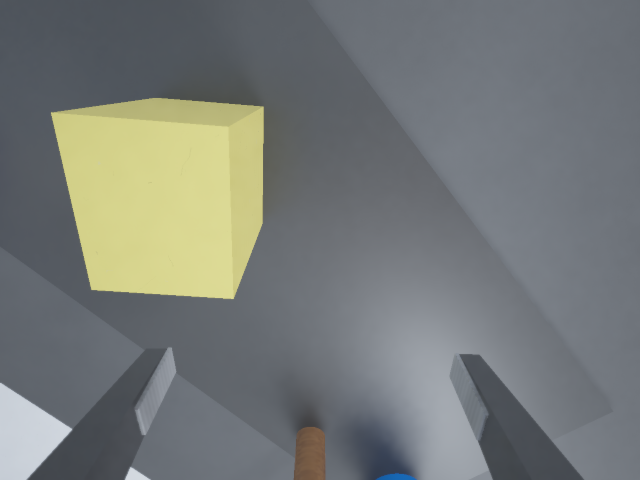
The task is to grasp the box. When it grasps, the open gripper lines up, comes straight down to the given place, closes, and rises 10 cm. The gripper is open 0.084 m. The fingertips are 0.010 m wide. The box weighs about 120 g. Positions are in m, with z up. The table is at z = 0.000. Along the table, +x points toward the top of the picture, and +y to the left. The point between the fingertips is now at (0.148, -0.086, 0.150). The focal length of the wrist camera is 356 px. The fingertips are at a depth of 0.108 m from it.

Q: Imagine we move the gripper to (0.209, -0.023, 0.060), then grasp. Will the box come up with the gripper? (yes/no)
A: yes
